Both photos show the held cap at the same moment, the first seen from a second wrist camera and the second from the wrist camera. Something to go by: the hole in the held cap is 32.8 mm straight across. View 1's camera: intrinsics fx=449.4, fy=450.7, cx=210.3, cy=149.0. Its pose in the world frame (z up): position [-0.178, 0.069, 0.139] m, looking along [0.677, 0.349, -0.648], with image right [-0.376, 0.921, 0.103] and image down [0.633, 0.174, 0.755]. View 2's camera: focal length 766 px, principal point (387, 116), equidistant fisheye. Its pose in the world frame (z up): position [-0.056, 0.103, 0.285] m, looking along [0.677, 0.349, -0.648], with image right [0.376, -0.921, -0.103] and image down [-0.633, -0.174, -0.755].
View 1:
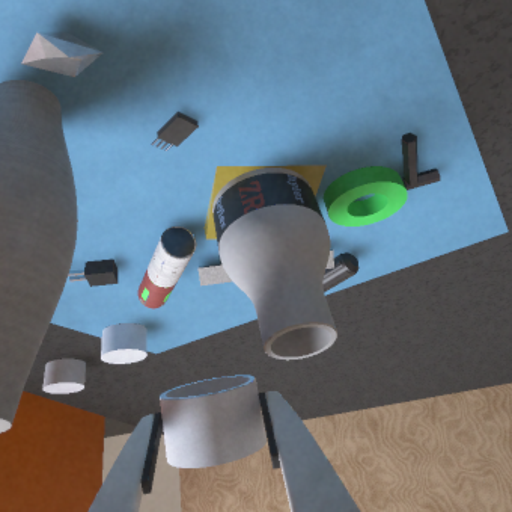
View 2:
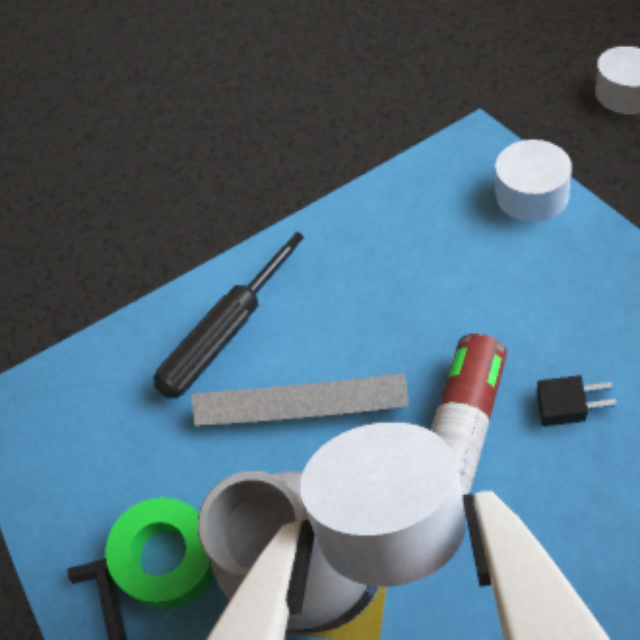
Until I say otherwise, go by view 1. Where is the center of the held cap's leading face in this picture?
(207, 386)

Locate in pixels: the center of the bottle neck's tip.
(301, 342)

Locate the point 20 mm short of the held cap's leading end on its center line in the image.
(216, 446)

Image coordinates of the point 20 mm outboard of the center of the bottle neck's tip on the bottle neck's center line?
(315, 393)

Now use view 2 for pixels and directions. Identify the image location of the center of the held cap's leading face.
(392, 529)

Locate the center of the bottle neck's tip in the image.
(250, 523)

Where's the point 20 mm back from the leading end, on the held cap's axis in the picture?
(378, 477)

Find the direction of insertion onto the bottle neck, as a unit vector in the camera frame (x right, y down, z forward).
[0.12, 0.65, 0.75]

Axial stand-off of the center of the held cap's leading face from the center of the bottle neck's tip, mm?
14.0 mm

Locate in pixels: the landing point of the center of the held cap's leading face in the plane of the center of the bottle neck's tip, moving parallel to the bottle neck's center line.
(398, 537)

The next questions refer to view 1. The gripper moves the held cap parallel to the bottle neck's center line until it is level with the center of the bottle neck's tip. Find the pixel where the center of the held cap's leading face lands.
(203, 350)

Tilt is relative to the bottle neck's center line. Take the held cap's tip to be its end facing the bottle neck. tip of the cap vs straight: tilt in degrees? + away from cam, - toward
-29°

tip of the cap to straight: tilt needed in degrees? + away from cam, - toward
+29°

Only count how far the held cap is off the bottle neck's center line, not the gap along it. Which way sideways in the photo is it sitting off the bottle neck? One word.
left

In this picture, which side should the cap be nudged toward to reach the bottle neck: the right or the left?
It should be nudged toward the right.

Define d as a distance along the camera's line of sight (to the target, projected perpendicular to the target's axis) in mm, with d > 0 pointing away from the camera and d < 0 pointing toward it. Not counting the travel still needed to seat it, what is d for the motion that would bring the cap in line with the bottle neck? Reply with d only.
9.9

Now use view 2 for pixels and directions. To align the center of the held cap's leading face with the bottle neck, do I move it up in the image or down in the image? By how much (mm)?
up, 3.8 mm

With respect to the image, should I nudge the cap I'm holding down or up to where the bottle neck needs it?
up

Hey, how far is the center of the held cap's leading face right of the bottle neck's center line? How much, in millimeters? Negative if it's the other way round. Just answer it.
41.0
